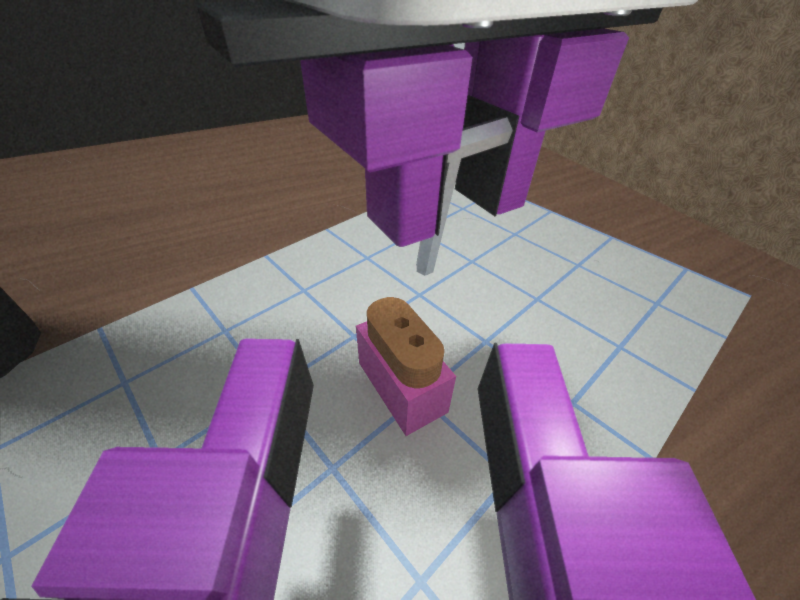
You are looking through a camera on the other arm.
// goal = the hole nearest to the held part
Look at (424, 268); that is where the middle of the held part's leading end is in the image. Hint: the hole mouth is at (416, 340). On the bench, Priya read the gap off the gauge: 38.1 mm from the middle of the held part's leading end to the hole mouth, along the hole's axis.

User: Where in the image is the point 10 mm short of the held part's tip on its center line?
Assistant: (428, 250)

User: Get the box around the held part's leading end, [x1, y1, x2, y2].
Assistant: [417, 262, 431, 275]

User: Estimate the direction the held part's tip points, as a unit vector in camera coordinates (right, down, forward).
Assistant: [-0.06, 0.53, 0.85]

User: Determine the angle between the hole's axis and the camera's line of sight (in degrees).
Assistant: 40.8°

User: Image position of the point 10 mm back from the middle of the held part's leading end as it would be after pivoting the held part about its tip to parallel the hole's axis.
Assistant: (426, 245)

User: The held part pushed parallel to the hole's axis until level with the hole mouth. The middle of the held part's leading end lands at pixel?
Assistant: (418, 339)

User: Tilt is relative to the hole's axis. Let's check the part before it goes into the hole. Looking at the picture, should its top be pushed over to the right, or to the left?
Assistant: Left

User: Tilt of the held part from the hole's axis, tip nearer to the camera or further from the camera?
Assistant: Further
